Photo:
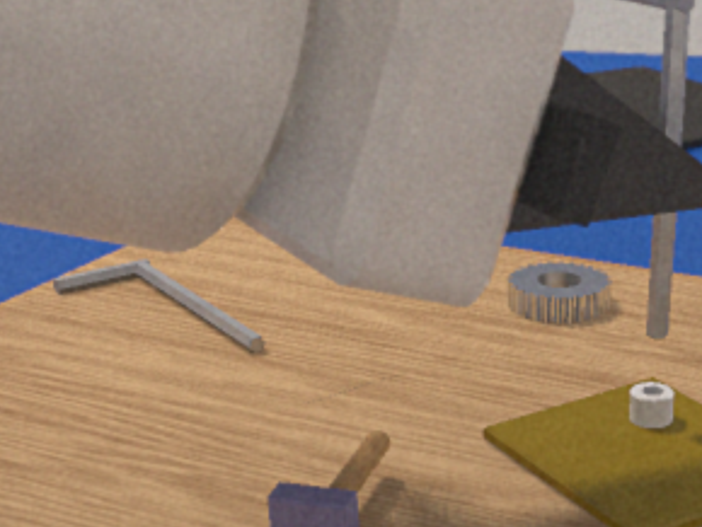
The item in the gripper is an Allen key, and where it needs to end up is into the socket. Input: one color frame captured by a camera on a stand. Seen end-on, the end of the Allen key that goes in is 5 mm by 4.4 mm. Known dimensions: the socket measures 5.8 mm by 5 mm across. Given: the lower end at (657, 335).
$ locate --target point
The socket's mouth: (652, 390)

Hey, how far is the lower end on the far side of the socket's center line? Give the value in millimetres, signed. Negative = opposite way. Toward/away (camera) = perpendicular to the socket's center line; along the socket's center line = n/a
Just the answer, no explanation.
0
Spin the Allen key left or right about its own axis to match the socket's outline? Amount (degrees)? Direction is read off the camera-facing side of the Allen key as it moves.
Unclear from this view: probably between 35° left and 15° right. I'd look again from closer, or from another side.
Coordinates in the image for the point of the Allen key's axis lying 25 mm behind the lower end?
(663, 228)
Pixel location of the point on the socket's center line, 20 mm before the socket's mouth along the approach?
(657, 309)
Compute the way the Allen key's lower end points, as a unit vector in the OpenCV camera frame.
[-0.02, 0.89, 0.46]
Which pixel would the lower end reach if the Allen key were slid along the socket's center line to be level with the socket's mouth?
(653, 390)
